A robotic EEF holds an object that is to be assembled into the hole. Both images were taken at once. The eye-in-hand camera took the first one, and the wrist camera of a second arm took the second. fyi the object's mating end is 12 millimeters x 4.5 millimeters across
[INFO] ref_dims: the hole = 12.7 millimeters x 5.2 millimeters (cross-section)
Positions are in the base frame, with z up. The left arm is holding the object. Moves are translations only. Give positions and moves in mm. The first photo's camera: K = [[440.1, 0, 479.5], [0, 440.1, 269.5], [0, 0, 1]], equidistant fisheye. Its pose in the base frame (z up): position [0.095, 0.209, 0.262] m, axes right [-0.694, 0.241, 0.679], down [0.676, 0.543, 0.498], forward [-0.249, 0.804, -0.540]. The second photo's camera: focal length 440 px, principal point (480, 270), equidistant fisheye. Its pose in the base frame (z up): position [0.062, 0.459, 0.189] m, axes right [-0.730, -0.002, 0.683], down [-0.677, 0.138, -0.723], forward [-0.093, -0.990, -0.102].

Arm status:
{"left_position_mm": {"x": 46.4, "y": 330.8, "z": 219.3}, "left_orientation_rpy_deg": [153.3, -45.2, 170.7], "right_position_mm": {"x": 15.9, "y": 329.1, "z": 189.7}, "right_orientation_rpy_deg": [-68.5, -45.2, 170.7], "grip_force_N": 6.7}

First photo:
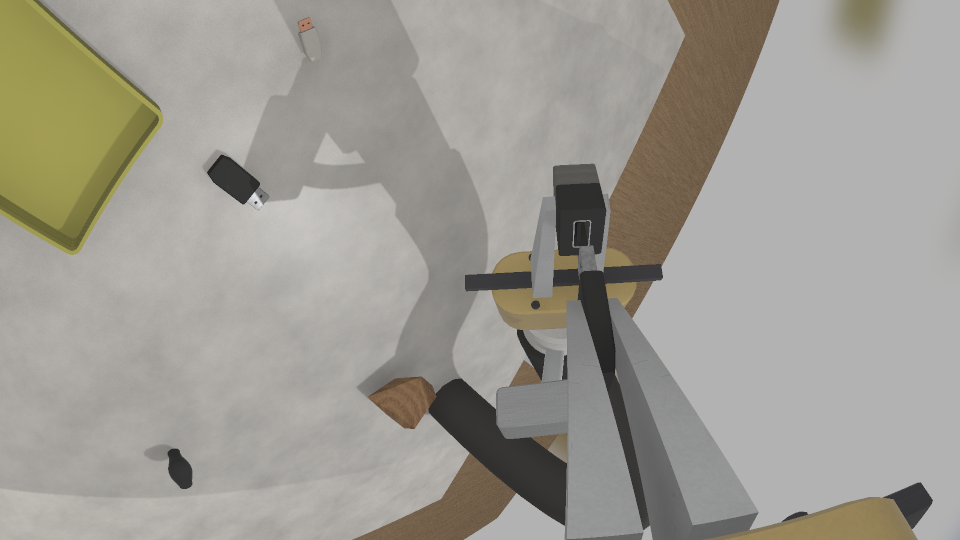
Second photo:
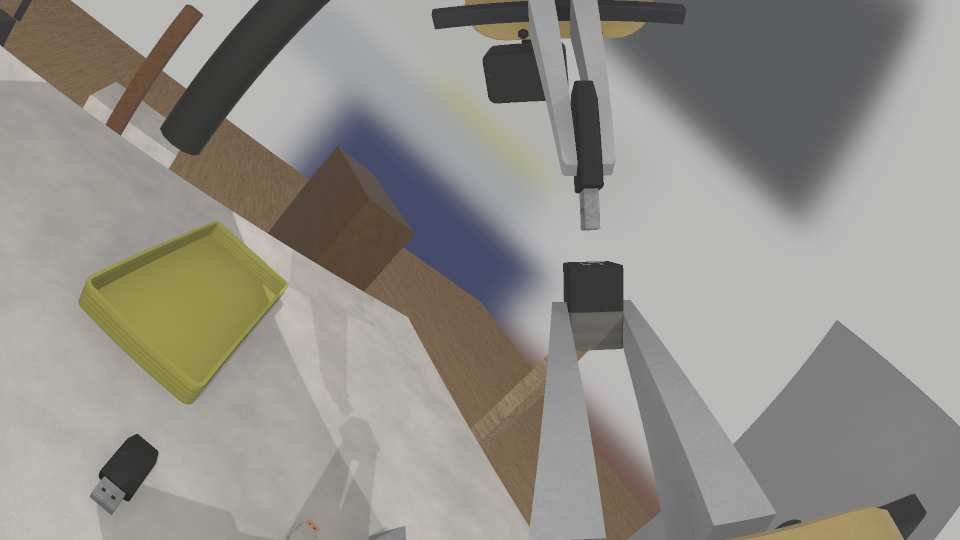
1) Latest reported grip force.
6.7 N
